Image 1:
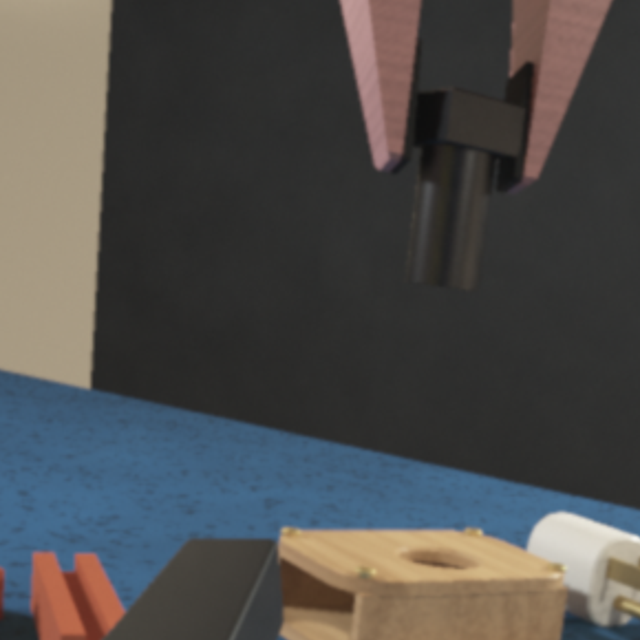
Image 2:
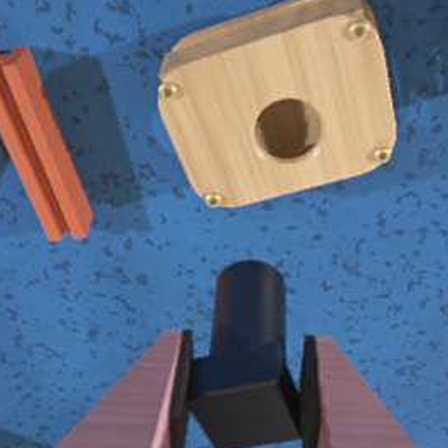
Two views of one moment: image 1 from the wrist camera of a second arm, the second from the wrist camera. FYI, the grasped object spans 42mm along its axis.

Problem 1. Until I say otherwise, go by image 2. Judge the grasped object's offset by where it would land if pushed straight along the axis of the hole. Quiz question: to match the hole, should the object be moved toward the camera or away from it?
Toward it

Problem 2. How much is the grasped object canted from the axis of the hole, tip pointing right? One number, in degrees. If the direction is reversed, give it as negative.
0
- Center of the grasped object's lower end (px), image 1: (442, 286)
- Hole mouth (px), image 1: (439, 557)
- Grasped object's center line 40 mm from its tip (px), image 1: (464, 108)
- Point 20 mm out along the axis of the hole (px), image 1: (449, 481)
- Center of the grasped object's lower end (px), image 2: (250, 287)
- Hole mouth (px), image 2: (288, 134)
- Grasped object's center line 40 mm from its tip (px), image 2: (245, 412)
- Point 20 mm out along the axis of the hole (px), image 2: (288, 167)
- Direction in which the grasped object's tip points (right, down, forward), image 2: [0.03, -0.74, 0.67]
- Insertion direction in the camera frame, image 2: [0.03, -0.74, 0.67]
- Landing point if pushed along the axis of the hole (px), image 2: (257, 149)
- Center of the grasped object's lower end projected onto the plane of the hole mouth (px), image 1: (407, 559)

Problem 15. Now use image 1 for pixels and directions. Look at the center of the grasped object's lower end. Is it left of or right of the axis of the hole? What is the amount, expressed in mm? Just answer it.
Left, 7.9 mm

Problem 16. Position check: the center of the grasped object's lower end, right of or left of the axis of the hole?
Left
